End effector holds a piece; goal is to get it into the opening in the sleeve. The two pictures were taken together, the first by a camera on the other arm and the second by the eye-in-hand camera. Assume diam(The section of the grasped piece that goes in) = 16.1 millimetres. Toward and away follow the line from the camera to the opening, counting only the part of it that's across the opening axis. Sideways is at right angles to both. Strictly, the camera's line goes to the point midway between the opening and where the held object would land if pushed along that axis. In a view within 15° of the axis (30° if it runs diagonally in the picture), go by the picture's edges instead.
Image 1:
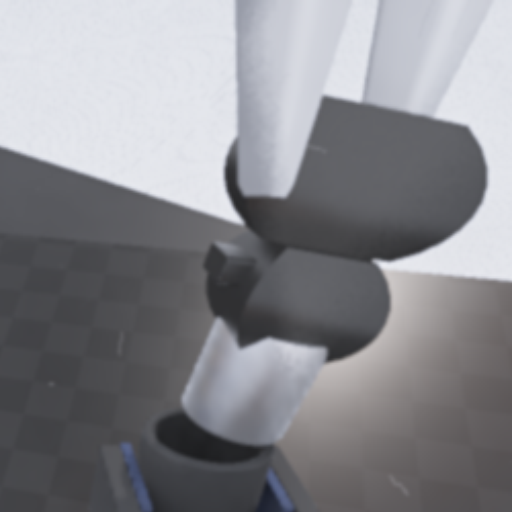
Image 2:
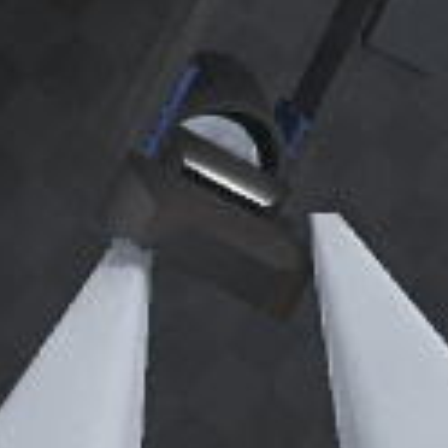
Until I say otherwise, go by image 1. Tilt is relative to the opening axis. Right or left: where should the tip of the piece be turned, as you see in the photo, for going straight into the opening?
right
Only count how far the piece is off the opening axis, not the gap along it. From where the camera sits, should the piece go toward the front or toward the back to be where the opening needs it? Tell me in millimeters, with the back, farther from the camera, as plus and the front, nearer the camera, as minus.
-2 mm
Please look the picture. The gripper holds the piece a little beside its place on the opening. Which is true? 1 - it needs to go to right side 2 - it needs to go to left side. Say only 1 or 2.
2
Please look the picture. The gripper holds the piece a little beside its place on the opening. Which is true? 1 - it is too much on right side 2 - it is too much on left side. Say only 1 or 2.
1
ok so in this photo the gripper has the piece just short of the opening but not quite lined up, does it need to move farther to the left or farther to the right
farther to the left
